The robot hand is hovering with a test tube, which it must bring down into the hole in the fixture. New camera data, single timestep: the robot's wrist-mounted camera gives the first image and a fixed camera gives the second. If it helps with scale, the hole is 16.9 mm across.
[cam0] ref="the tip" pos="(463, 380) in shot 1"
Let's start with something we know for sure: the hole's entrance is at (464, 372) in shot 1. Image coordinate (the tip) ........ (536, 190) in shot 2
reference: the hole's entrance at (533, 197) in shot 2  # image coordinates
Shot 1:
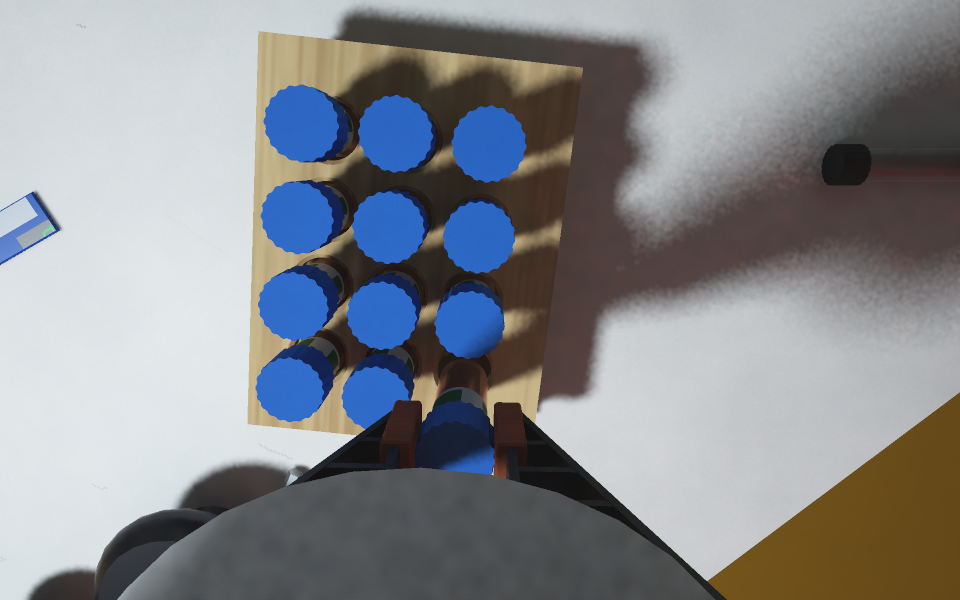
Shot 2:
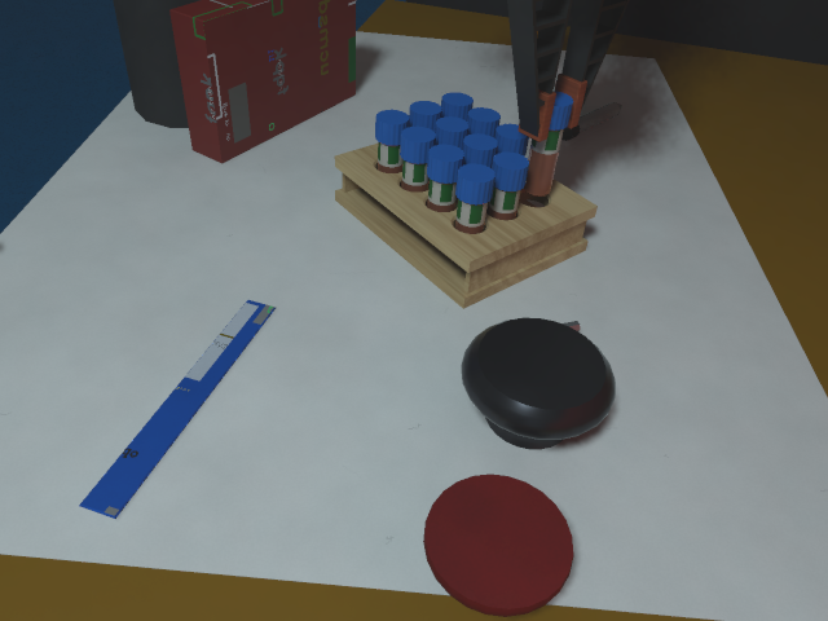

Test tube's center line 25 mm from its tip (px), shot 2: (544, 147)
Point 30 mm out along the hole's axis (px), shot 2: (543, 147)
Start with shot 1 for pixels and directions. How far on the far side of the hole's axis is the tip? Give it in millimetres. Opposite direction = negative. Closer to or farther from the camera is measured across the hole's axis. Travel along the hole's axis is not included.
0.9
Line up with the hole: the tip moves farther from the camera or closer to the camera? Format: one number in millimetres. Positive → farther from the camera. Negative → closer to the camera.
-0.9
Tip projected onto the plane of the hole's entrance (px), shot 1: (464, 375)
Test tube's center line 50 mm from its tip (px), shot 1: (454, 456)
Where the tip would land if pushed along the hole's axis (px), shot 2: (534, 198)
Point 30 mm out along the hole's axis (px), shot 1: (460, 409)
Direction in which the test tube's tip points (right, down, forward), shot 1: [0.01, -0.21, 0.98]
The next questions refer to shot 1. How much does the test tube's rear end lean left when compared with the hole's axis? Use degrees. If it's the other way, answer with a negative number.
0.4
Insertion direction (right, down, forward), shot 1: [0.01, -0.21, 0.98]
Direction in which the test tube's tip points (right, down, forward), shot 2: [-0.06, 0.75, 0.66]
